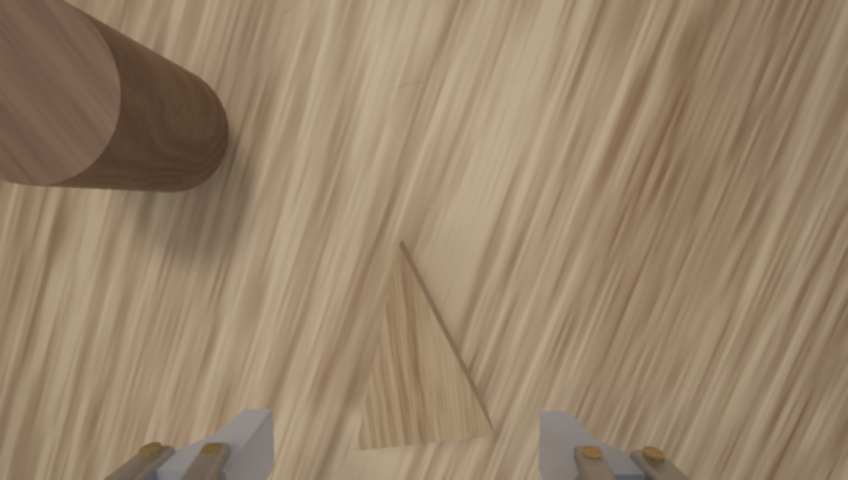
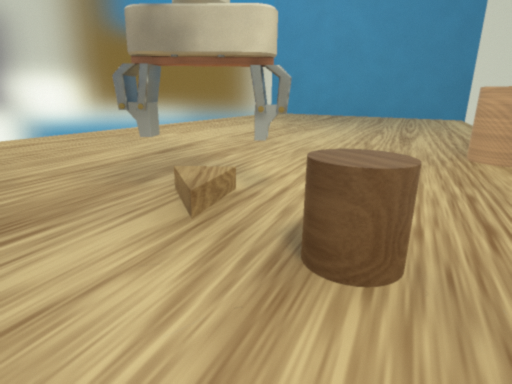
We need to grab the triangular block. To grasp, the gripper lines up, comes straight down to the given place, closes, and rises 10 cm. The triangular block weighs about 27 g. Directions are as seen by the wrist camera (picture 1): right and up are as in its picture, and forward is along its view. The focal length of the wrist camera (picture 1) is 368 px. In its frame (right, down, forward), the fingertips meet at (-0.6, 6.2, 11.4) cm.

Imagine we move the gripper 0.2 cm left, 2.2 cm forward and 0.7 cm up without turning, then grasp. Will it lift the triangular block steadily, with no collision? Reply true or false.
false

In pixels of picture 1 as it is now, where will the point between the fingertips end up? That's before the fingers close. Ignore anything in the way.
(403, 388)

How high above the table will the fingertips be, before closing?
2.6 cm
